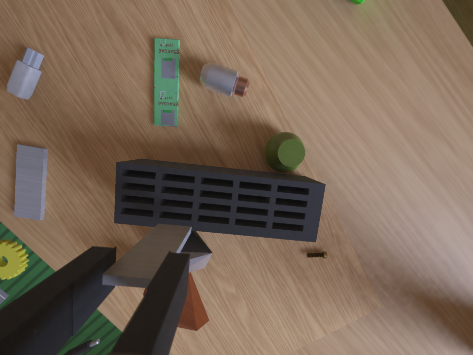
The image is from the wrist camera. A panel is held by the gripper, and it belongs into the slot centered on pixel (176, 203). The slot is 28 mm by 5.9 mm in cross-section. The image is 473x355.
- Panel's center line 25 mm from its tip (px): x=165, y=239

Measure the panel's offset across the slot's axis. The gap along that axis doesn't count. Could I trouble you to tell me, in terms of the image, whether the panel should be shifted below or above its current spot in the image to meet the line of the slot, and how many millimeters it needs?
Above, 18 mm

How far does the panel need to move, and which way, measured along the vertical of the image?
18 mm toward the top
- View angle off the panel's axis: 23°
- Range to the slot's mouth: 20.0 cm

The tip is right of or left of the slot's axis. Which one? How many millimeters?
1 mm right
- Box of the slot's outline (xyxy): [159, 198, 192, 208]

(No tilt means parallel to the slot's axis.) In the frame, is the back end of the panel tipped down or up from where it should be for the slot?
up
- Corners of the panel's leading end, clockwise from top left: x=158, y=223, x=191, y=226, x=191, y=232, x=158, y=229
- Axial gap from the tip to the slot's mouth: 11 mm

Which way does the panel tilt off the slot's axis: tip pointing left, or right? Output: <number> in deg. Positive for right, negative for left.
1
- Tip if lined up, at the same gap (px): x=173, y=207
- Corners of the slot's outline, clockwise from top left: x=160, y=198, x=192, y=201, x=192, y=208, x=159, y=205
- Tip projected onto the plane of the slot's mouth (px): x=178, y=223

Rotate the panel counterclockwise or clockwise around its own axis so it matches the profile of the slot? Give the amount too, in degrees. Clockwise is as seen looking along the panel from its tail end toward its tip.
1° clockwise
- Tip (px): x=174, y=228
